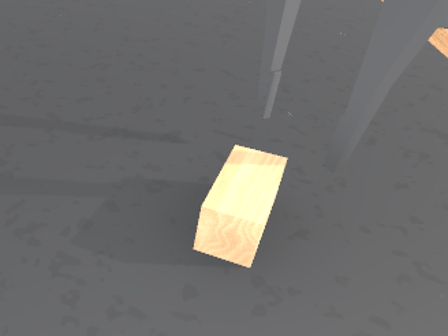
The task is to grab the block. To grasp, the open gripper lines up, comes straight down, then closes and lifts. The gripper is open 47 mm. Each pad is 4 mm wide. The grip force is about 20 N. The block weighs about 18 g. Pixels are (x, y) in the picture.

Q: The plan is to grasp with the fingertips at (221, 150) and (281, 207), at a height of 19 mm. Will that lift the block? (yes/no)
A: yes
